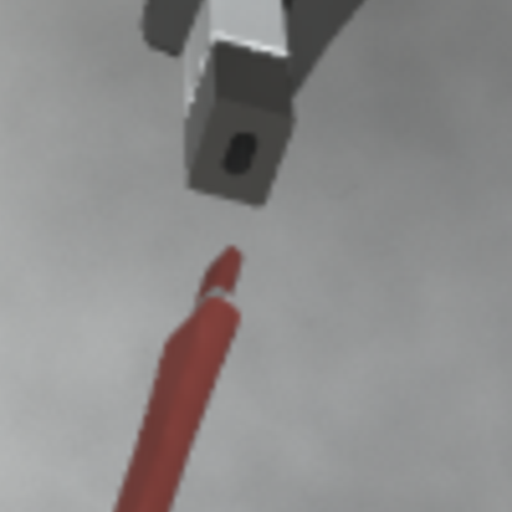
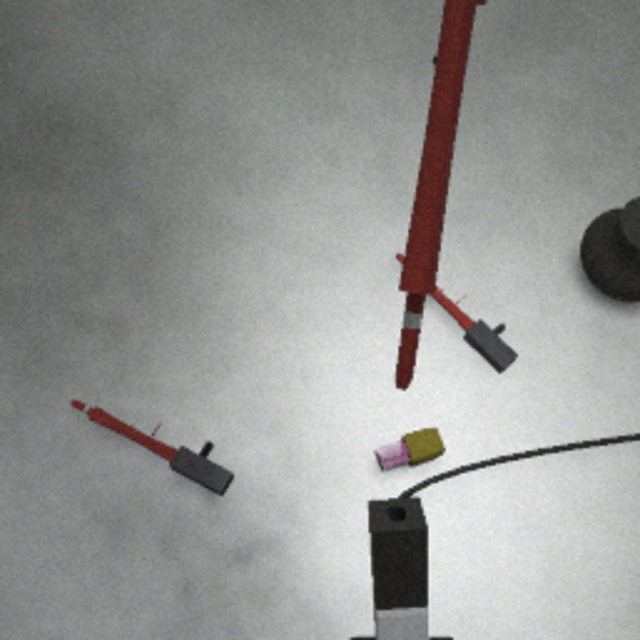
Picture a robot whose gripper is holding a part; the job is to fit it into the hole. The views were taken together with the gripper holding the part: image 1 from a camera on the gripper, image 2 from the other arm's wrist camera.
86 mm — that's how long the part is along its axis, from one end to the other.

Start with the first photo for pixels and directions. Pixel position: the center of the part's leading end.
[227, 257]
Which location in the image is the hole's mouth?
[240, 153]
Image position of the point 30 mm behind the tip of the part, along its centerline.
[153, 477]
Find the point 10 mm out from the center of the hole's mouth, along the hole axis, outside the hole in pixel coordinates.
[243, 209]
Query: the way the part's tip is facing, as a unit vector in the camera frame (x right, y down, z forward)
[0.22, -0.56, 0.80]
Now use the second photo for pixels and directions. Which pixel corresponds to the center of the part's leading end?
[402, 388]
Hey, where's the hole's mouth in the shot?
[396, 513]
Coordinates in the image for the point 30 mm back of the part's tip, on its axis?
[445, 103]
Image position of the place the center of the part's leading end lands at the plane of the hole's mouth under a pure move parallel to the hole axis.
[405, 509]
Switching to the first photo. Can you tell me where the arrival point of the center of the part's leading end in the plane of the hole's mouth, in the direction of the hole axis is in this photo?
[222, 160]
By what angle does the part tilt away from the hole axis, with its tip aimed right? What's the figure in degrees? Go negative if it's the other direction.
12
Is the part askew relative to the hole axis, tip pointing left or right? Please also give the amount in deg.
Right, 12°
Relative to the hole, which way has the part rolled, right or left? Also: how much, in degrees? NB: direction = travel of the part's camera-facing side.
Can't tell exactly from this view: somewhere between 4° right and 35° right. I'd look again from closer, or from another side.
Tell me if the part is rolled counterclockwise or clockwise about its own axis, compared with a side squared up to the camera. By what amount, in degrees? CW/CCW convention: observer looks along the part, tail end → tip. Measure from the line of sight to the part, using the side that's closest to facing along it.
Hard to tell from this view: probably between 47° clockwise and 16° clockwise. A closer look or another angle would help.
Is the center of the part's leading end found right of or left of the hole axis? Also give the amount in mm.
Left, 1.6 mm
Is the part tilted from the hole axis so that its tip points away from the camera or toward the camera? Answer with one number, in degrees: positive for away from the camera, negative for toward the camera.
-1
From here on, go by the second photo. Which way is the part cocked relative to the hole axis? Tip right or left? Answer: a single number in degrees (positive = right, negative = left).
-10
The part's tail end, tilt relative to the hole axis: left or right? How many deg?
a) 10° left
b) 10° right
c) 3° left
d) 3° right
b
